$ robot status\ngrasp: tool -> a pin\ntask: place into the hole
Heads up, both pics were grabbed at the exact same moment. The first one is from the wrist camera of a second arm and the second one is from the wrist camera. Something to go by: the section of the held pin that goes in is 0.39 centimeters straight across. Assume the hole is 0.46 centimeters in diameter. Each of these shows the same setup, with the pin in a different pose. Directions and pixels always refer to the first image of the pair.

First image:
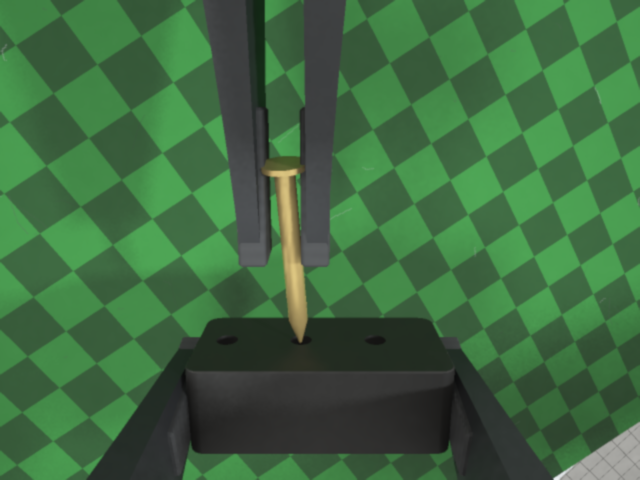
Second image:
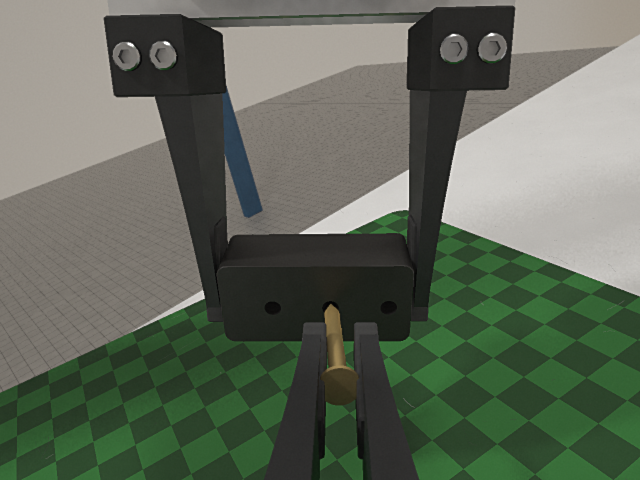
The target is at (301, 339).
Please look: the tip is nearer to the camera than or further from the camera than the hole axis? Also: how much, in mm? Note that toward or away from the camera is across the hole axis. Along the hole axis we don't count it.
1 mm nearer
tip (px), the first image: (300, 341)
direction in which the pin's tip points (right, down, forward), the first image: [0.06, 0.89, 0.45]

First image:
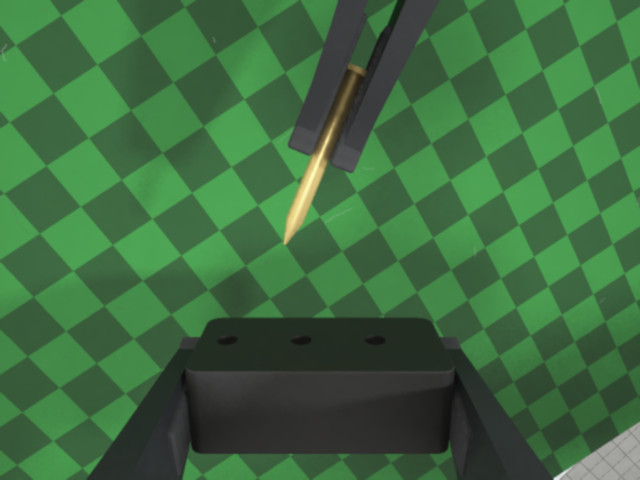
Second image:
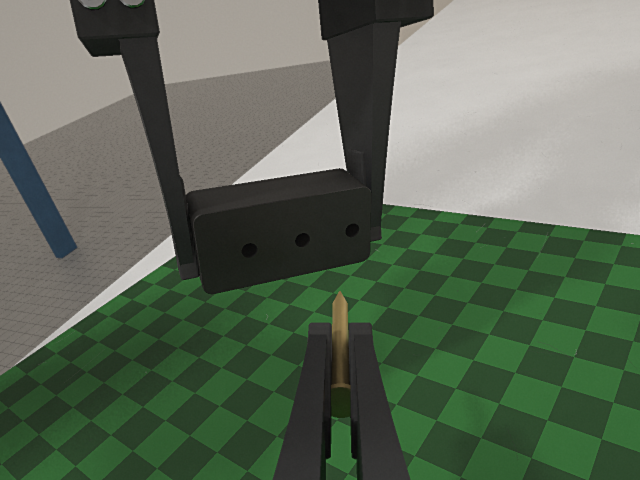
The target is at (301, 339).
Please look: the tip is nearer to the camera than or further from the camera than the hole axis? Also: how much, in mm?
8 mm further
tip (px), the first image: (284, 244)
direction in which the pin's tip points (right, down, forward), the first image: [-0.38, 0.90, 0.22]
